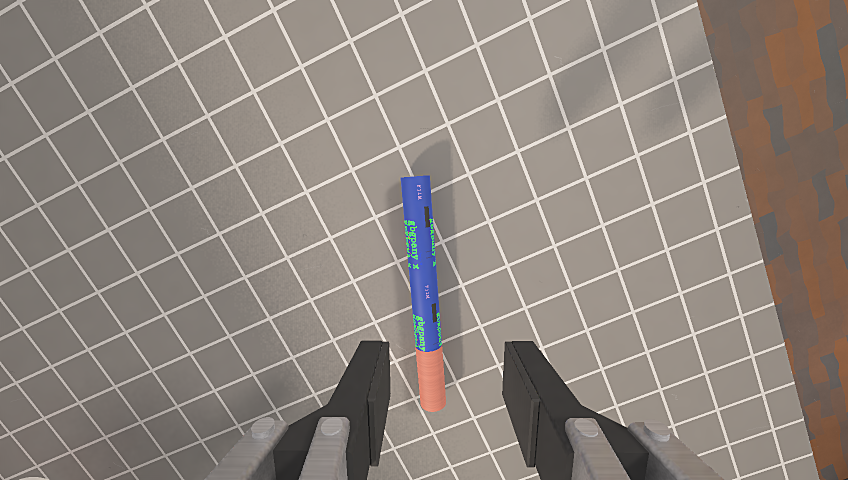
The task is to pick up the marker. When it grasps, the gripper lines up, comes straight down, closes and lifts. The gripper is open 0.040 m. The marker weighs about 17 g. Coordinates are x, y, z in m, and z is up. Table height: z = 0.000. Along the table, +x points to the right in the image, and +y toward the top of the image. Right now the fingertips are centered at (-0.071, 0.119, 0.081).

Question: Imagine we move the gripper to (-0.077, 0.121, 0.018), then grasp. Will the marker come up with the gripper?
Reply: No
